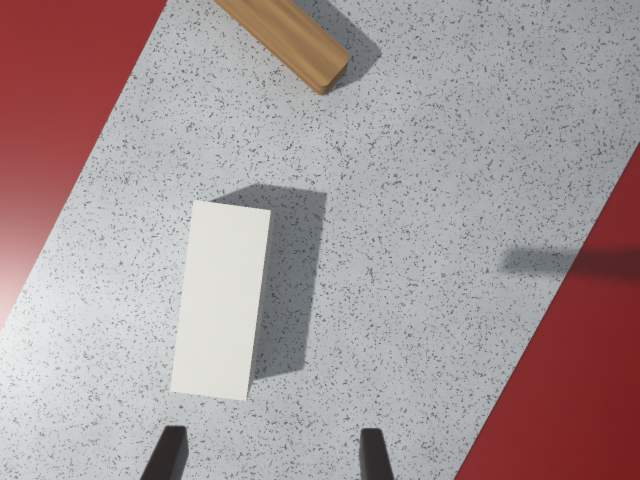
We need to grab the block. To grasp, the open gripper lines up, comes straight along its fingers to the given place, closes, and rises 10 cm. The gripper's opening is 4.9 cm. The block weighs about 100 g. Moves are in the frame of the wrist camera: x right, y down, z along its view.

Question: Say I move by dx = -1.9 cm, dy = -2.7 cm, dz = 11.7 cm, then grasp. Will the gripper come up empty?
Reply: Yes.
